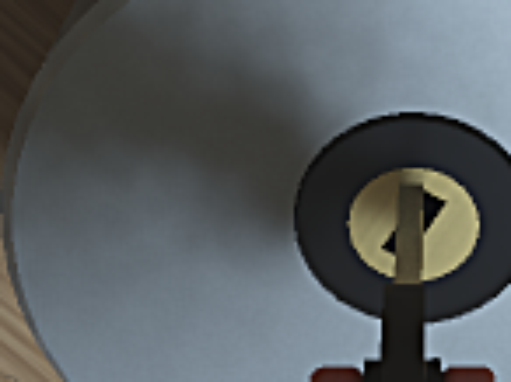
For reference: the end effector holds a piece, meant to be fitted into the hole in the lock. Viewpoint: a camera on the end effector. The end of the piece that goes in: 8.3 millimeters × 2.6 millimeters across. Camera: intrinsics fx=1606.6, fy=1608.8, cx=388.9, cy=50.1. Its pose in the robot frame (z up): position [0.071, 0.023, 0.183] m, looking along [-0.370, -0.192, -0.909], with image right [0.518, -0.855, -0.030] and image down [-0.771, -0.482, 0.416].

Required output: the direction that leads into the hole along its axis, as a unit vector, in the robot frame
[0.00, 0.00, -1.00]

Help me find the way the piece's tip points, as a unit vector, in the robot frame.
[0.00, 0.00, -1.00]

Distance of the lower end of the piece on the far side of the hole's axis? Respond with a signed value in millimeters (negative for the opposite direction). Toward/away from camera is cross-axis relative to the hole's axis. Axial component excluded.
-3.7

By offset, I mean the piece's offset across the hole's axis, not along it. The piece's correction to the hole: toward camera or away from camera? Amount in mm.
Away from camera, 3.7 mm.

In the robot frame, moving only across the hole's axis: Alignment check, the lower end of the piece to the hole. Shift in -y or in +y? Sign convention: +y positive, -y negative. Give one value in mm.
-2.2

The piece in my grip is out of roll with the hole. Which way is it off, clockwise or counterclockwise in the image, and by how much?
Counterclockwise, by 32°.

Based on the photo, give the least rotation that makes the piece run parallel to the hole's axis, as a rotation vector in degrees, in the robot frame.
[0, 0, 0]

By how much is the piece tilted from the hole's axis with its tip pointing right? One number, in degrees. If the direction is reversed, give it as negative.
0

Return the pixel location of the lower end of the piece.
(411, 203)

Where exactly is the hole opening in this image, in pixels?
(413, 225)

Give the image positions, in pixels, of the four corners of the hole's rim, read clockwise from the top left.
(422, 188), (447, 202), (404, 260), (380, 248)

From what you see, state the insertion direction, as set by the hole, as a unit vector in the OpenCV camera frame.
[0.03, -0.42, 0.91]

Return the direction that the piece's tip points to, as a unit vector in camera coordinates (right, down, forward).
[0.03, -0.42, 0.91]

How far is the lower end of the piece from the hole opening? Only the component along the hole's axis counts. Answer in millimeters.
1.7 mm

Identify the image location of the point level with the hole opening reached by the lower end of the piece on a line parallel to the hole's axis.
(411, 195)

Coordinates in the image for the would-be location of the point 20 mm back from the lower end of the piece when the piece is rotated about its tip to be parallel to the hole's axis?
(407, 307)
